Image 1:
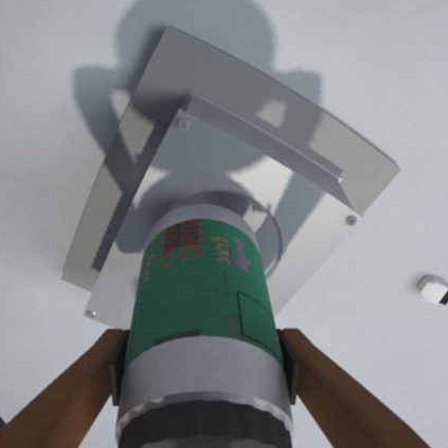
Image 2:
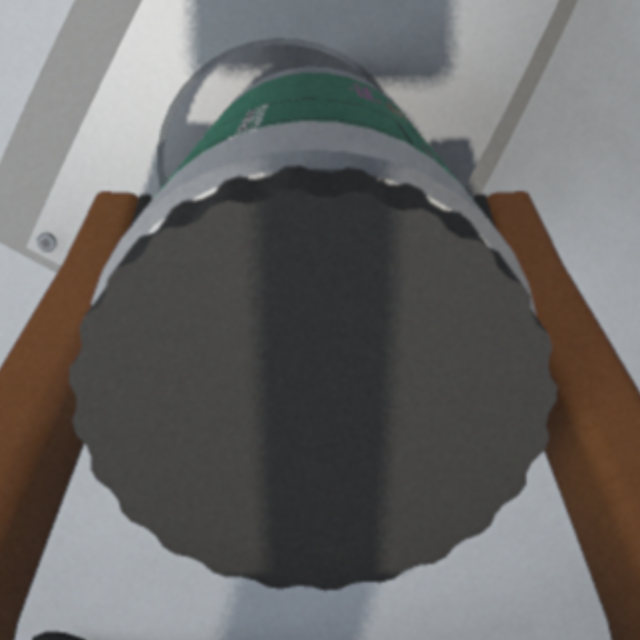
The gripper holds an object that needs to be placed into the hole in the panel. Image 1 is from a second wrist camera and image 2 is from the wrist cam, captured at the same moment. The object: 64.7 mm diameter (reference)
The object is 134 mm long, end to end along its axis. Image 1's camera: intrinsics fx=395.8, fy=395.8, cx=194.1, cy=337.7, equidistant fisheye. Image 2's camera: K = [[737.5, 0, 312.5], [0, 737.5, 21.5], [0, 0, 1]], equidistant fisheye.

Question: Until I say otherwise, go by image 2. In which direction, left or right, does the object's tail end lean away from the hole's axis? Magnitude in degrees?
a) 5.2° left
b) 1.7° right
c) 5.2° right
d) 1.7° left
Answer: a

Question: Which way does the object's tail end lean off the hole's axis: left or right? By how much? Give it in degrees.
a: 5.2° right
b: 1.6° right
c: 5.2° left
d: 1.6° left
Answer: c

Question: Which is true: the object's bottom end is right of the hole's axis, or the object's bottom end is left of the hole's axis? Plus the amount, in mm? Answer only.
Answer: 8.8 mm right

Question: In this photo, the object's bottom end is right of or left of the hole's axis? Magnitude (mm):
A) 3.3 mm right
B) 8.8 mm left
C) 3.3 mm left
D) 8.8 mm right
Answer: D

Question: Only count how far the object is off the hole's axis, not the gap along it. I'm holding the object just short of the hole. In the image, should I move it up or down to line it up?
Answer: up

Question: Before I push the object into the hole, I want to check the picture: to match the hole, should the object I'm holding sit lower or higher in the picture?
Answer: higher
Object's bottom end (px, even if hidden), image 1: (201, 252)
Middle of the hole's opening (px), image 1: (217, 247)
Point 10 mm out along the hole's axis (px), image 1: (216, 257)
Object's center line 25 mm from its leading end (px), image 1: (201, 279)
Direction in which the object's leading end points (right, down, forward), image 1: [0.00, -0.72, 0.69]
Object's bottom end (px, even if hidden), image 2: (312, 174)
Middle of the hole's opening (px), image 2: (282, 163)
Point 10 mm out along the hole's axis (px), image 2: (283, 170)
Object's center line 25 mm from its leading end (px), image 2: (312, 196)
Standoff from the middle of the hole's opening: 8.4 mm
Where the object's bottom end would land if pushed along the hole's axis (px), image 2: (310, 168)
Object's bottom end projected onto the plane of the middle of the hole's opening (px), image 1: (202, 244)

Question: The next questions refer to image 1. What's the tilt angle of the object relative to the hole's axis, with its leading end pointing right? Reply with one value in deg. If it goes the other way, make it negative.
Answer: -5.2
